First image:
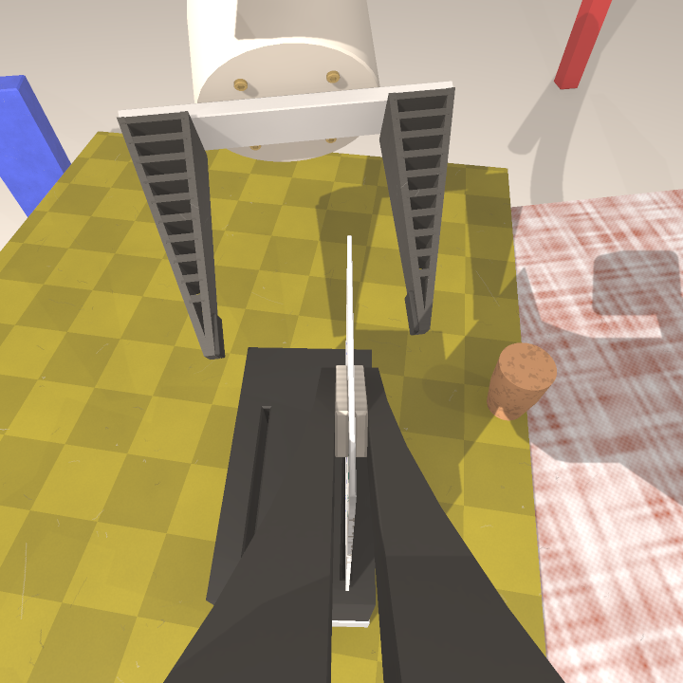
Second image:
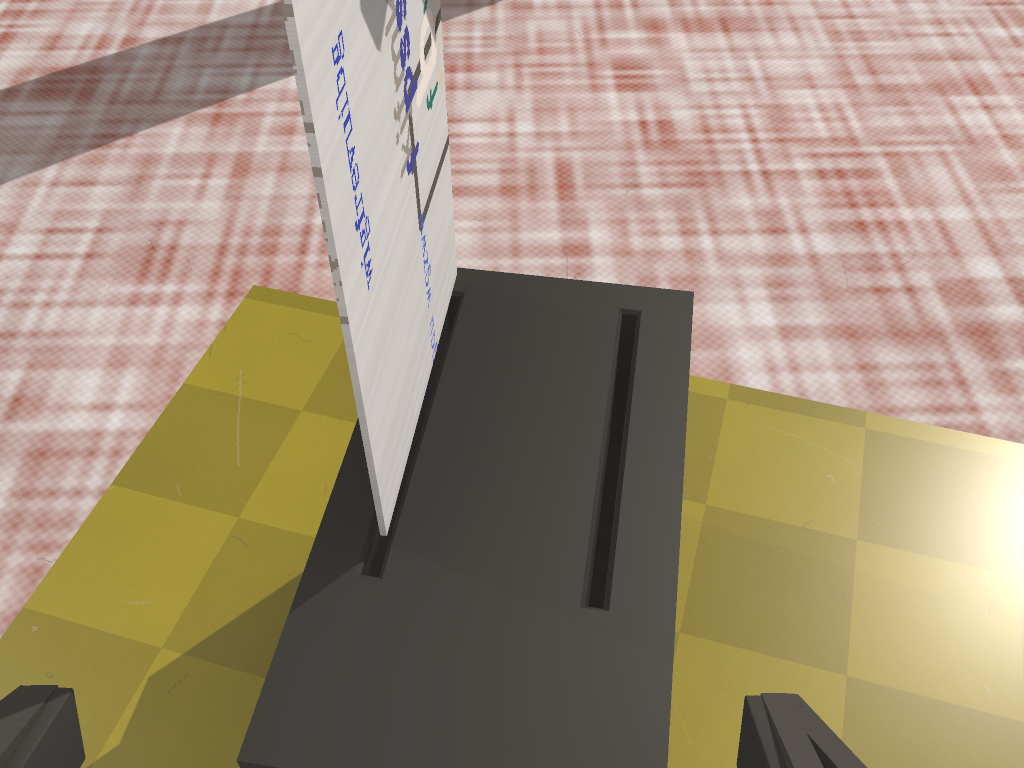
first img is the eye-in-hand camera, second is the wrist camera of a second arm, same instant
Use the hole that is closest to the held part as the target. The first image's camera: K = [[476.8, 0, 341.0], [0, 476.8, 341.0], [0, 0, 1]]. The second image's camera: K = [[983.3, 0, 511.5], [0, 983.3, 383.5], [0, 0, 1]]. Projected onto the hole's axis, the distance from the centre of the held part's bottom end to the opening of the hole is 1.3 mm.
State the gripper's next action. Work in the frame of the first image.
Move the held part 4 mm away from the camera. Then push it straight in.
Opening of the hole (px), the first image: [347, 485]
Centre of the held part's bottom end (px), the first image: [346, 497]
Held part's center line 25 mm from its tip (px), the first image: [347, 468]
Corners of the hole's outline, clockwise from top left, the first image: [345, 409], [352, 409], [350, 578], [341, 578]
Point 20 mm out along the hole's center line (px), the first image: [348, 462]
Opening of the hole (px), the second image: [416, 415]
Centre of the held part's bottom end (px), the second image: [423, 389]
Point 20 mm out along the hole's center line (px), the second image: [405, 319]
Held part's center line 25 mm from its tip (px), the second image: [409, 263]
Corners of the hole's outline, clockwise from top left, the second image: [446, 292], [460, 294], [378, 574], [359, 572]
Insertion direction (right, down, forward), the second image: [0.01, 0.68, 0.74]
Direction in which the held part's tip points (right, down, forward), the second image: [0.01, 0.68, 0.74]
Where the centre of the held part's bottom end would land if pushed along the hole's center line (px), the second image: [424, 394]
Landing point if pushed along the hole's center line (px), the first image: [346, 498]
